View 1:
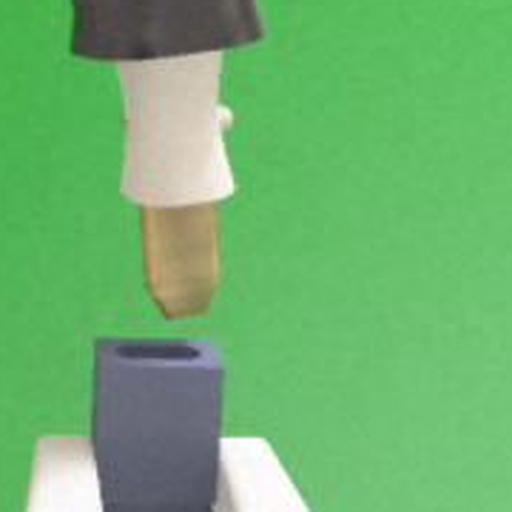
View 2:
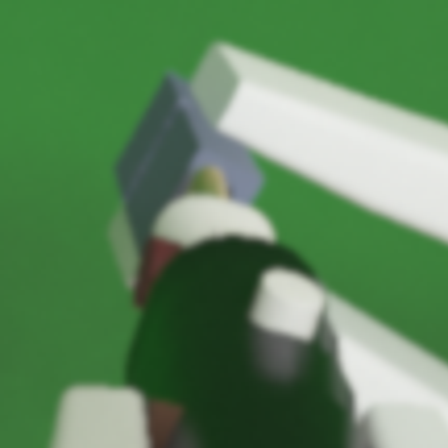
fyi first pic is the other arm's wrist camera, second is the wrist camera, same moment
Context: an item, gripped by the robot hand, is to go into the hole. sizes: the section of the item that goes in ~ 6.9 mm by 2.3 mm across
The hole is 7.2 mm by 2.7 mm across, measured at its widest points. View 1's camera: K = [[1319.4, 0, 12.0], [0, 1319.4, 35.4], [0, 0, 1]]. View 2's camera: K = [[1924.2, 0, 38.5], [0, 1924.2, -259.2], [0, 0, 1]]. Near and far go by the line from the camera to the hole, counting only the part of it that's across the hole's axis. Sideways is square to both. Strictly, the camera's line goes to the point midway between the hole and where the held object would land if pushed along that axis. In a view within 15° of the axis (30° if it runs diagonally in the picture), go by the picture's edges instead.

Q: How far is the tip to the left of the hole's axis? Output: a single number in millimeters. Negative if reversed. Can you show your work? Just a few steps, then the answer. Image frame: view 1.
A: Tip at (185, 314), hole at (158, 352)
Gap along the axis ≈ 2.5 mm
Pushed straight in, it lands at (183, 342)
Its miss has a component of 25.3 px to the right
Scale that way ≈ 11.9 px/mm
Offset = 25.3 / 11.9 = 2.1 mm
So: -2.1
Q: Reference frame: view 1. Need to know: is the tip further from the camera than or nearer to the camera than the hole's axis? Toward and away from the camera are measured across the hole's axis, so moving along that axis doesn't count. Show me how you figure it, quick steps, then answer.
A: View 1: tip at (185, 314), hole at (158, 352)
View 2: tip at (196, 189), hole at (201, 219)
Let g be the gap along the axis, d the offset away from view 1's camera, and s the offset to the right in view 1
s ≈ 2.1 mm
In view 1 it looks 3.3 mm out along the axis: 0.92 g + 0.4 d = 3.3
In view 2 it looks -2.2 mm out along the axis: 0.36 g - 0.8 d - 0.48 s = -2.2
Solving: g = 2.5 mm, d = 2.6 mm
So: further
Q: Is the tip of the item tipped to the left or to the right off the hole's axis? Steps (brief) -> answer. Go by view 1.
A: Tip at (185, 314)
20 mm back along its center line: (169, 86)
If it were straight, that would be at (197, 85)
The difference has a component of 27.7 px to the left
At about 12.23 px/mm, that's 27.7 / 12.23 = 2.3 mm
Its back end leans asin(2.3 / 20) = 7° that way, so its tip points to the right
So: right
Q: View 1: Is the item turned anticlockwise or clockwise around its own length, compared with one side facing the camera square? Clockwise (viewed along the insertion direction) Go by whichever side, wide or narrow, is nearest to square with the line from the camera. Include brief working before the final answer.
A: Across its tip, its midline runs from (164, 318) to (206, 310)
Square to the camera, that would run from (163, 315) to (207, 313)
So it's rolled about 19° anticlockwise
So: anticlockwise
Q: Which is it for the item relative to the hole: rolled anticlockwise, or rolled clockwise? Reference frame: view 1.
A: anticlockwise
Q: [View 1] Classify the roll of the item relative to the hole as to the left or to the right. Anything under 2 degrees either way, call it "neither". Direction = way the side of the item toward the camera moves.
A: right
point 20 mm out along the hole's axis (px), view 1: (169, 120)
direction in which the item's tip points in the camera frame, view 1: [0.09, 0.98, 0.19]
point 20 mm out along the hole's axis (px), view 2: (240, 319)
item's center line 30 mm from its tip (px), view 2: (235, 396)
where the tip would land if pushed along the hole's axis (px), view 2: (192, 179)
